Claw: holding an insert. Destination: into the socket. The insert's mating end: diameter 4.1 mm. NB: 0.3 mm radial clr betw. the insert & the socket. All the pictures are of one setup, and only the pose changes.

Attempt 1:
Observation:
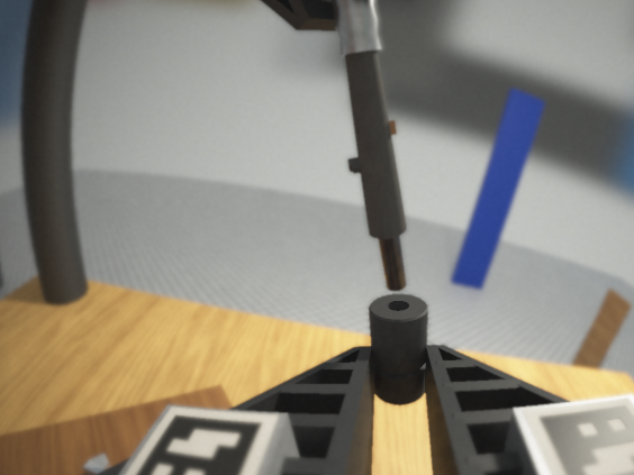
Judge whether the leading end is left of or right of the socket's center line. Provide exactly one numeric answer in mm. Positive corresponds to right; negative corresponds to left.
-0.3

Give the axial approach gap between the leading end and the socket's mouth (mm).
5.8

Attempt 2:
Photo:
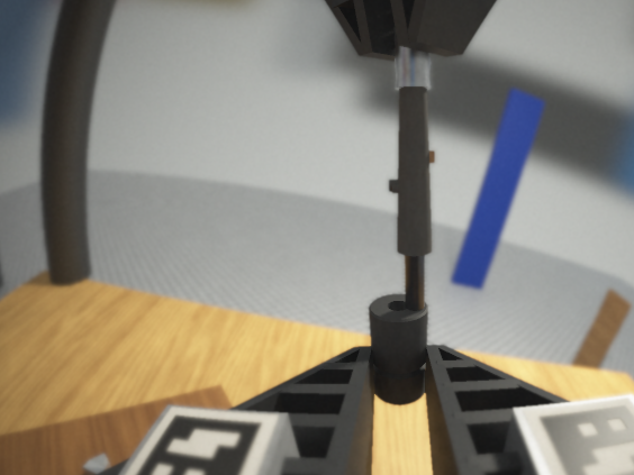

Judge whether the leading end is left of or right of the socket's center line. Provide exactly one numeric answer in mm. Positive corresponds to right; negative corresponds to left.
3.5

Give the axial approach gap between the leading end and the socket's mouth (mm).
0.2

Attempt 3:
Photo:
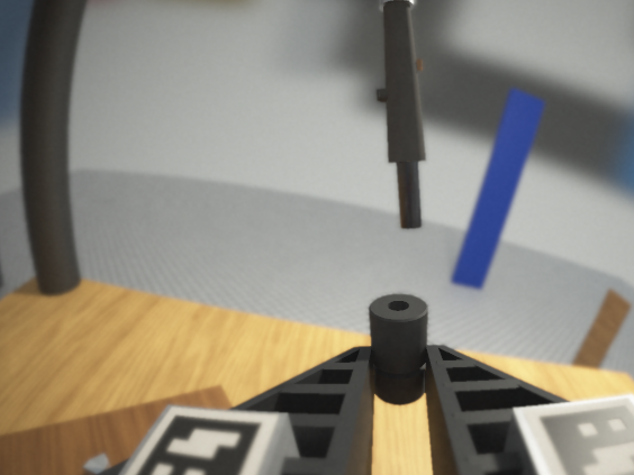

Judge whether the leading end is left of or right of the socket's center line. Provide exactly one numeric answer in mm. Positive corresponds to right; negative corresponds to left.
2.6

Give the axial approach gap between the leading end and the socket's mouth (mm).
17.4

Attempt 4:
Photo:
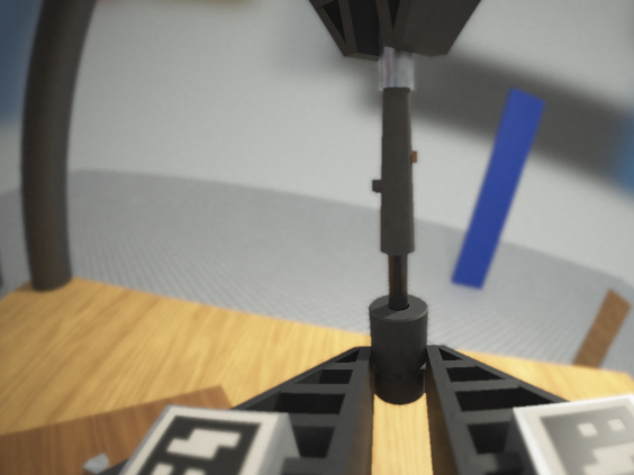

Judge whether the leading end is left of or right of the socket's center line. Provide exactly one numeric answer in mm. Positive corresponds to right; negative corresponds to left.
0.0

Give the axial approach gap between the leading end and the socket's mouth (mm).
0.1

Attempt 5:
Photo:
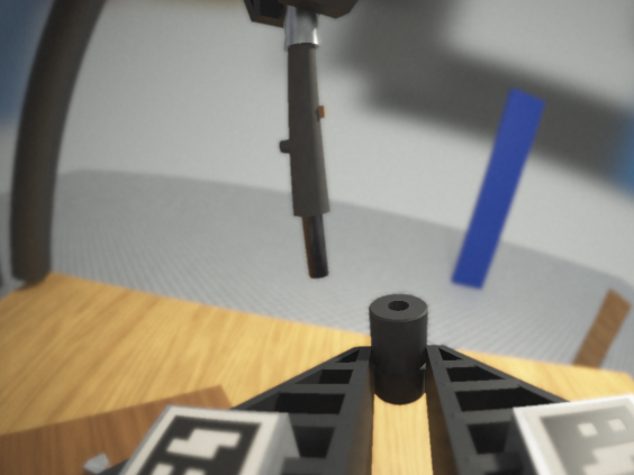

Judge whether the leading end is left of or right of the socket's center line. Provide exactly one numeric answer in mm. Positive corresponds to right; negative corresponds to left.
-15.4

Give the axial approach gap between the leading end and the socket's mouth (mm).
8.8

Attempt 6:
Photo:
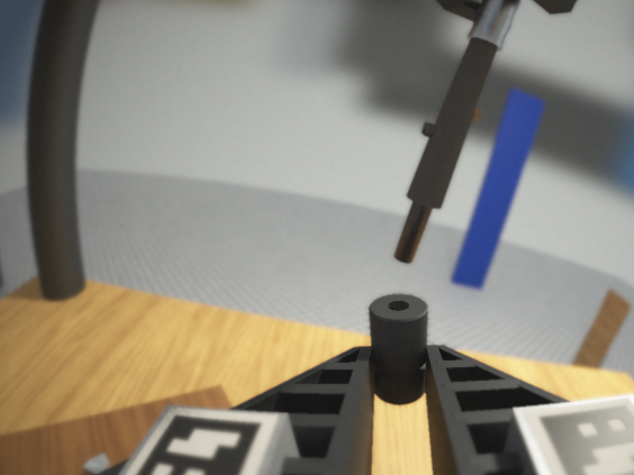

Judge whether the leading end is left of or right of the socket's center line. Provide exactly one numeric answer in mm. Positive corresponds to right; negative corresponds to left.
1.0

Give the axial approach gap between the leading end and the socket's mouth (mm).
10.8

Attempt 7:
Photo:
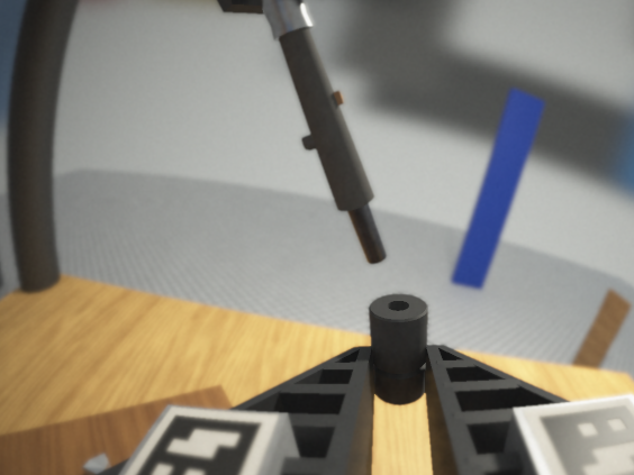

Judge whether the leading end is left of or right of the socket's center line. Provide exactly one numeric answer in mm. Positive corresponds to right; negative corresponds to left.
-4.0

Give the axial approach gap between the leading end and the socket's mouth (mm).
11.5

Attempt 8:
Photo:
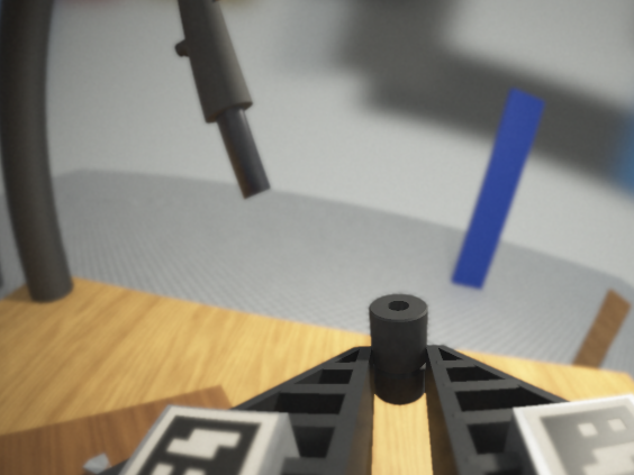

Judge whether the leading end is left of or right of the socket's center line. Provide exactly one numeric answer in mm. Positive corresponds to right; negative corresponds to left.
-21.7

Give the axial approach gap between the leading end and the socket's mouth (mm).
27.7
